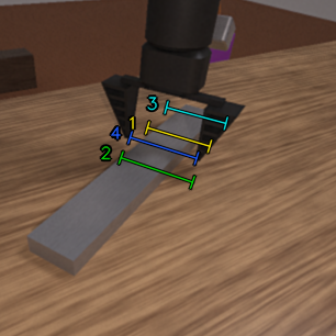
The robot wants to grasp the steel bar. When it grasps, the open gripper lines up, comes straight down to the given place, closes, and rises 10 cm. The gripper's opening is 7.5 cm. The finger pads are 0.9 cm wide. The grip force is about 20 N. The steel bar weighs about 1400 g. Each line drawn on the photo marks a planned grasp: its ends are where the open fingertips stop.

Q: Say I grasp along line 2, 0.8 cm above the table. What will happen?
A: It's held firmly, and lifts cleanly.
